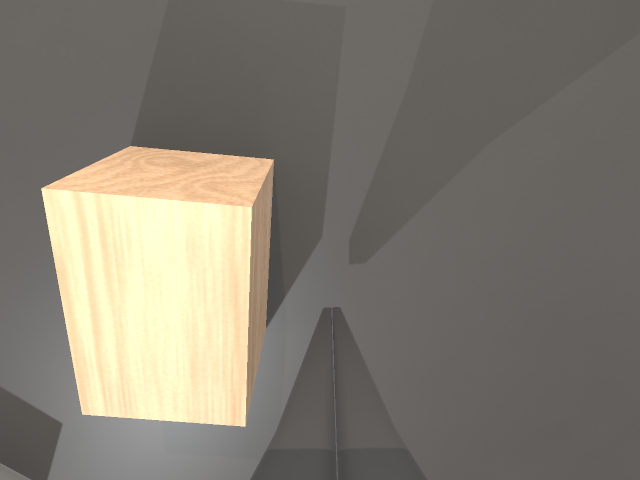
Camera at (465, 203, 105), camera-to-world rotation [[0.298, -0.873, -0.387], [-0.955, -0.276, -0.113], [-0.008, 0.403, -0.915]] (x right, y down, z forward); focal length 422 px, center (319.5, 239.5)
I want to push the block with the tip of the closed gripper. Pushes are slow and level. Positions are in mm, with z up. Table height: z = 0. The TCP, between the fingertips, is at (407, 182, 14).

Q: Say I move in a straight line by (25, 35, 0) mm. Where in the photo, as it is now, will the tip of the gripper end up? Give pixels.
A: (219, 188)

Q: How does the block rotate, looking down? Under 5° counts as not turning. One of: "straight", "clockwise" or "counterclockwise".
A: counterclockwise
